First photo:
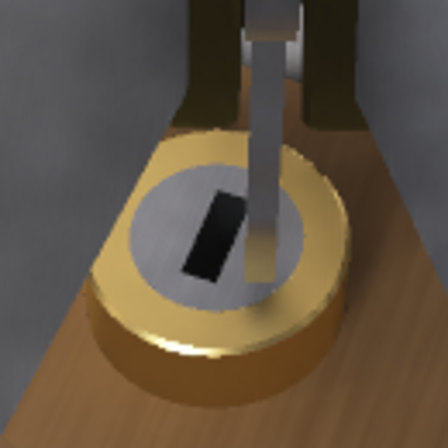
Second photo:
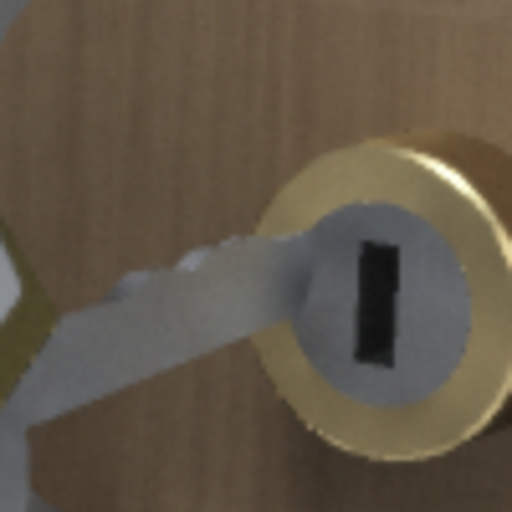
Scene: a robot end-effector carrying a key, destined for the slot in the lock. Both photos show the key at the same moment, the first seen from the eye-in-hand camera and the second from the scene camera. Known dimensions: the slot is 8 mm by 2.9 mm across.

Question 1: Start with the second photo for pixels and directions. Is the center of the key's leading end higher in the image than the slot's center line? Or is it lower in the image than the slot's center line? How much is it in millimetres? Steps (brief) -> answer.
Tip at (297, 249), slot at (377, 304)
Gap along the axis ≈ 2.5 mm
Pushed straight in, it lands at (317, 243)
Its miss has a component of 75.3 px toward the top of the picture
Scale that way ≈ 15.56 px/mm
Offset = 75.3 / 15.56 = 4.8 mm
So: 4.8 mm higher
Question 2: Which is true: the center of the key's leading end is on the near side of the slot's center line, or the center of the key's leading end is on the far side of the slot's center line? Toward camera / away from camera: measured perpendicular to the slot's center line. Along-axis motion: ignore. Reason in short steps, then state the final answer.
The second photo: tip at (297, 249), slot at (377, 304)
The first photo: tip at (259, 270), slot at (216, 236)
Let g be the gap along the axis, d the offset away from the second photo's camera, and s the offset downward in the second photo
s ≈ -4.8 mm
In the second photo it looks 3.7 mm out along the axis: 0.52 g + 0.85 d + 0.02 s = 3.7
In the first photo it looks 3.2 mm across the axis (right is positive): 1.0 d - 0.05 s = 3.2
Solving: g = 2.5 mm, d = 3.0 mm
So: Far side
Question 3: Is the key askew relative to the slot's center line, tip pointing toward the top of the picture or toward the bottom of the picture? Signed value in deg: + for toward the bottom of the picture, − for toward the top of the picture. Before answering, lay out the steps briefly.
Tip at (297, 249)
20 mm back along its center line: (123, 317)
If it were straight, that would be at (121, 298)
The difference has a component of 18.5 px toward the bottom of the picture
At about 16.83 px/mm, that's 18.5 / 16.83 = 1.1 mm
Its rear end leans asin(1.1 / 20) = 3° that way, so its tip points toward the top of the picture
So: -3
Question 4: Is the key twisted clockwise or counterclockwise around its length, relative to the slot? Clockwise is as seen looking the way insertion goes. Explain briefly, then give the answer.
Across its tip, its midline runs from (292, 232) to (301, 266)
Matched to the slot, that would run from (297, 232) to (296, 266)
So it's rolled about 18° counterclockwise
So: Counterclockwise
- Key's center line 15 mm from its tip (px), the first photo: (264, 146)
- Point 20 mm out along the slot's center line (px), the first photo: (216, 81)
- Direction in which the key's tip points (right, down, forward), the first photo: [-0.08, 0.67, 0.74]
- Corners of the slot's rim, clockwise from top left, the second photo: (360, 239), (401, 246), (394, 368), (354, 361)
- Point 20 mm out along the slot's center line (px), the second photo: (208, 357)
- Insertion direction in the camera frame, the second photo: [0.64, -0.14, 0.76]
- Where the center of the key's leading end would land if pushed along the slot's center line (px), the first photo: (259, 288)
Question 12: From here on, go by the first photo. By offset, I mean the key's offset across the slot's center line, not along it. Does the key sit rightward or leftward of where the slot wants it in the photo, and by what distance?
Rightward, 3.3 mm
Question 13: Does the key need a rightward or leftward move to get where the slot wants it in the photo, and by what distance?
Leftward, 3.3 mm
